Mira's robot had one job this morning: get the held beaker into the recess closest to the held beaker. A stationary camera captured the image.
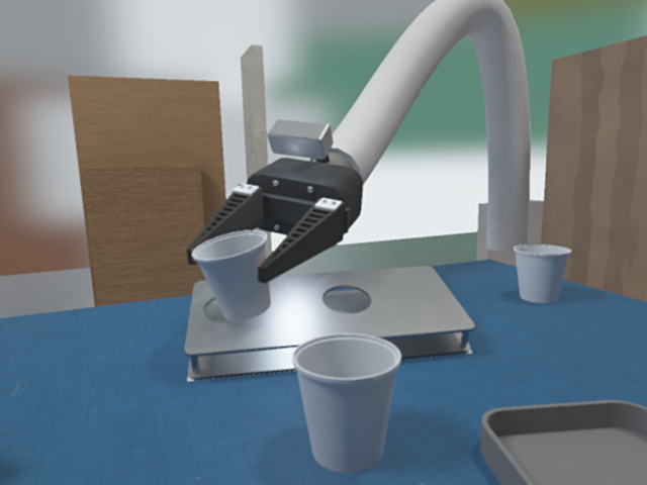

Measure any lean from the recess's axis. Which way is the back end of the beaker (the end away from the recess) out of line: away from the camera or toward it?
Away from the camera
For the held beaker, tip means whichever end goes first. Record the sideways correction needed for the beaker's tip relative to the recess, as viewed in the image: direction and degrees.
Left, 10°
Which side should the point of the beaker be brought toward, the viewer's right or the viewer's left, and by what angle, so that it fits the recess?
The viewer's left, 10°
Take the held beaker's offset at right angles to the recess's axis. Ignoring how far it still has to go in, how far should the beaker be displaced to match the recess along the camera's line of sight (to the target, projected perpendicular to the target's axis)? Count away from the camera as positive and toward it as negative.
+9 mm
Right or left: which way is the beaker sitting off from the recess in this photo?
right
